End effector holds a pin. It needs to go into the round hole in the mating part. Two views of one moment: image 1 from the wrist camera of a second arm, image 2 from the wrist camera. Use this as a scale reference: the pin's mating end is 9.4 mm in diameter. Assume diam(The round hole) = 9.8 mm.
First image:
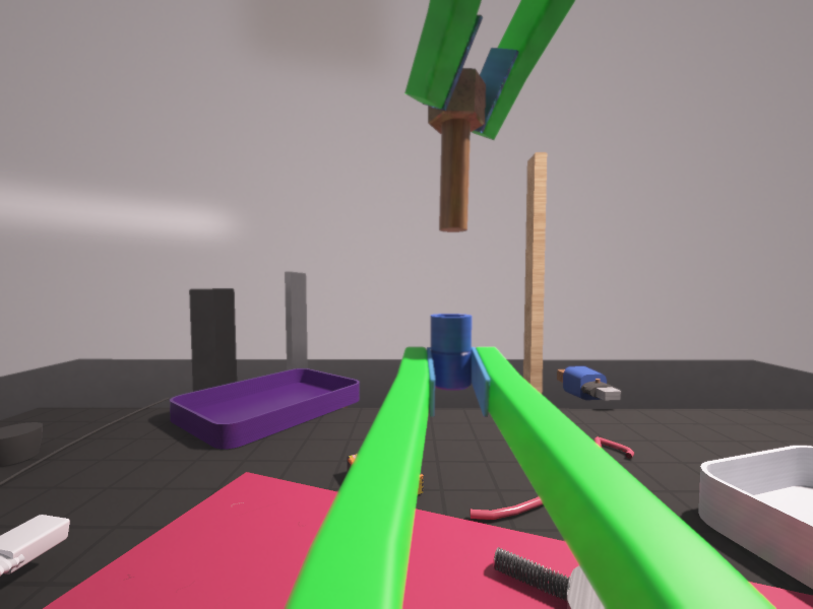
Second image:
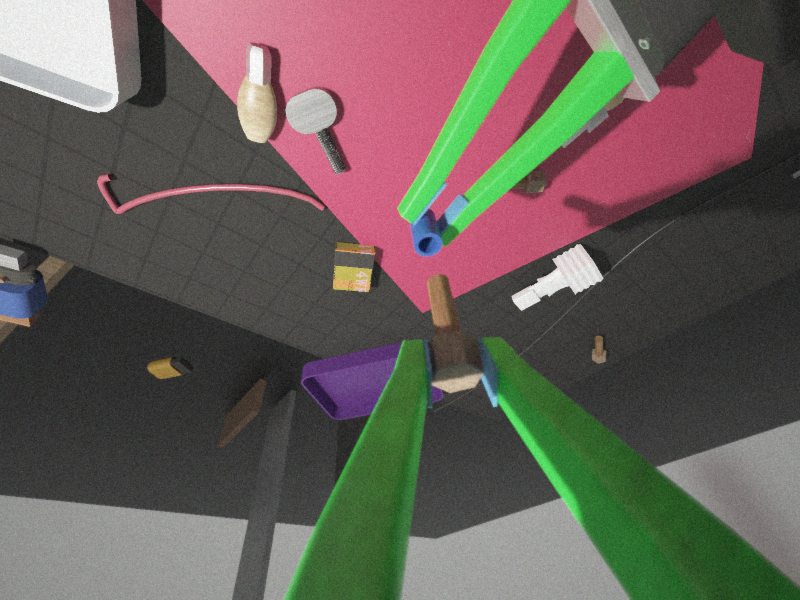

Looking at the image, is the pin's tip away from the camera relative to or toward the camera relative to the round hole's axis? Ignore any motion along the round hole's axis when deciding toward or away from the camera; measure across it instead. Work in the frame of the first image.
toward
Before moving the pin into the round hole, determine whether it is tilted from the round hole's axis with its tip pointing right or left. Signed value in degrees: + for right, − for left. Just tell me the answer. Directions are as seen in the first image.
-1.2
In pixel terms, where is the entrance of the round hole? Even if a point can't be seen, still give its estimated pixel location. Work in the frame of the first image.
(450, 315)
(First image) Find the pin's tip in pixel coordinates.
(453, 230)
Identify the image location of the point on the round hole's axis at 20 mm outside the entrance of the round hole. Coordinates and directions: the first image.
(451, 256)
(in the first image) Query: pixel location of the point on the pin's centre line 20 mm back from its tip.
(454, 168)
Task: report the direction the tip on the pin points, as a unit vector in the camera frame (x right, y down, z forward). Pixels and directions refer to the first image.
[-0.02, 1.00, 0.06]
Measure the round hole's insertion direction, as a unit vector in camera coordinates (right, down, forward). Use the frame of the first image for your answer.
[0.00, 1.00, 0.06]
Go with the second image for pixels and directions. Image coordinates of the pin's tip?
(438, 282)
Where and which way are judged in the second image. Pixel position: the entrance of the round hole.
(428, 245)
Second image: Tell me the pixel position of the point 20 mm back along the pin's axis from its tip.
(445, 317)
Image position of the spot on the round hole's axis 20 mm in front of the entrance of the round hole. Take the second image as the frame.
(433, 272)
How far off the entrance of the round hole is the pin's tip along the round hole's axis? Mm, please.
28.4 mm
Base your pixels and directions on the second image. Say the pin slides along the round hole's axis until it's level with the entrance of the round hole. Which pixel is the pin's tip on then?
(429, 243)
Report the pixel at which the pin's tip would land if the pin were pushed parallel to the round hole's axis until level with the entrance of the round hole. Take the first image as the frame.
(452, 315)
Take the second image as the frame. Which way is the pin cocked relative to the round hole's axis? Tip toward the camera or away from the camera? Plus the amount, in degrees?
0.9° away
